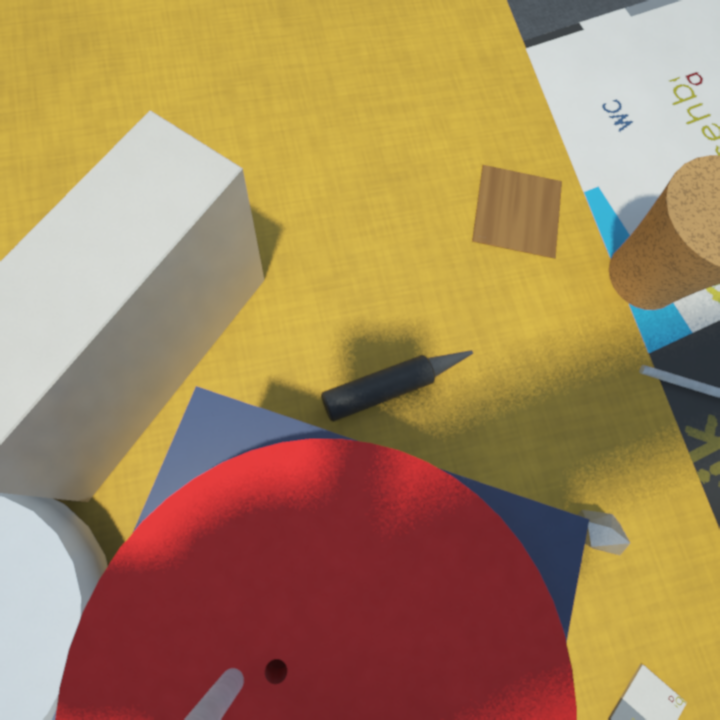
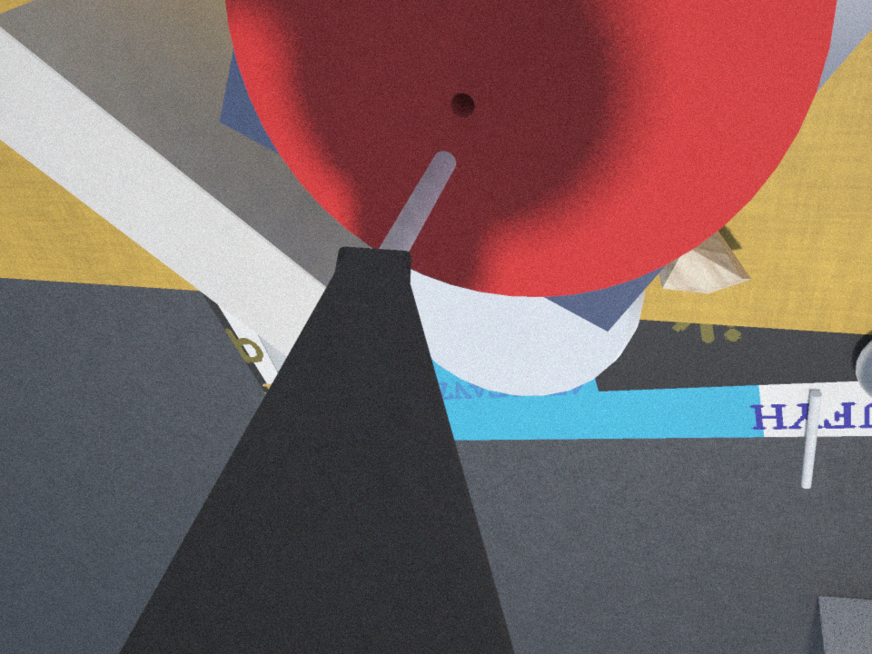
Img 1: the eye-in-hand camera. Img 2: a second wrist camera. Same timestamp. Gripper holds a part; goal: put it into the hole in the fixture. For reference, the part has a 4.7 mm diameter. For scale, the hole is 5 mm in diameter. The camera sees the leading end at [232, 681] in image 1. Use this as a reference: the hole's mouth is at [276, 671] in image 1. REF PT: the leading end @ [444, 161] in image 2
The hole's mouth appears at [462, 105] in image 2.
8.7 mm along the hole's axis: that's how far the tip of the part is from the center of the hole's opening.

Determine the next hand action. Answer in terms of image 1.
Swing the part's tail end 3.7° to the right, pivoting on its leading end. Move the part 8 mm to the right. Then slide it straight in.
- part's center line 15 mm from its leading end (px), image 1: [215, 703]
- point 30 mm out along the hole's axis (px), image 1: [265, 716]
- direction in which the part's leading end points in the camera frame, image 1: [-0.01, 0.29, 0.96]
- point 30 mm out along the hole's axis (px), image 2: [415, 174]
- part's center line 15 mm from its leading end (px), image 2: [421, 202]
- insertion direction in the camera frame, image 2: [0.29, -0.62, 0.73]
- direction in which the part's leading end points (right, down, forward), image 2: [0.30, -0.67, 0.68]
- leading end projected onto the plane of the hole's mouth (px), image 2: [456, 142]
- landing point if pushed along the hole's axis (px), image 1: [237, 670]
